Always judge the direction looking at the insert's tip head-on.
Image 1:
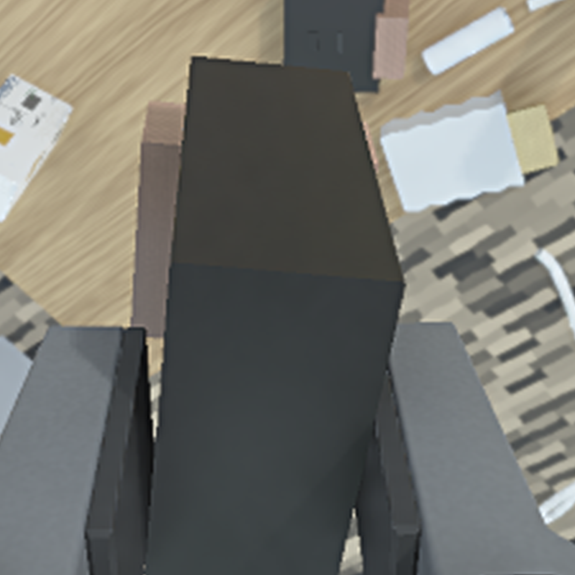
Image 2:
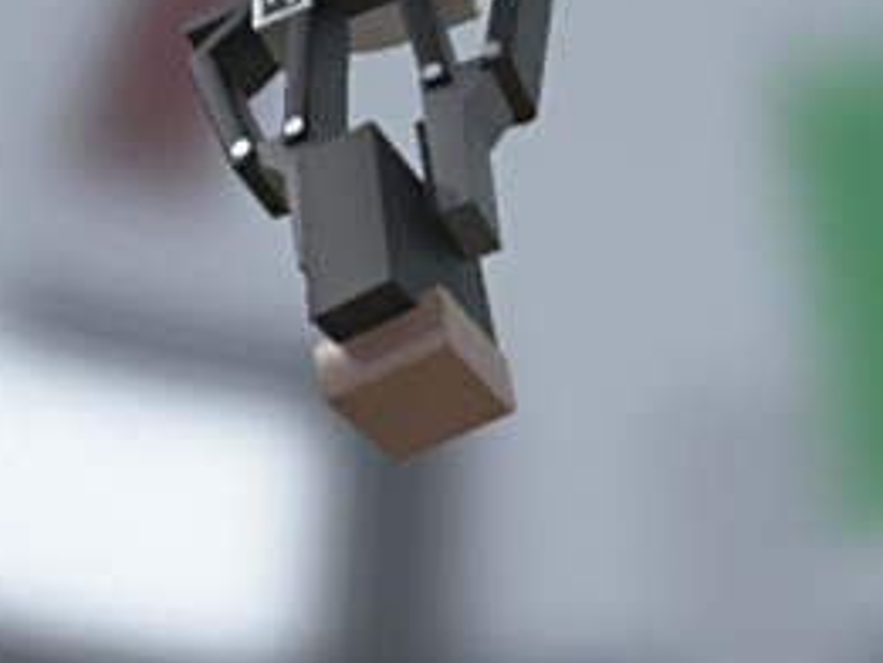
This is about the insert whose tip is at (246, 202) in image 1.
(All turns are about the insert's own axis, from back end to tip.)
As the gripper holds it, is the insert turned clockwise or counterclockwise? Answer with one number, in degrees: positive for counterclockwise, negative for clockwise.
6.8
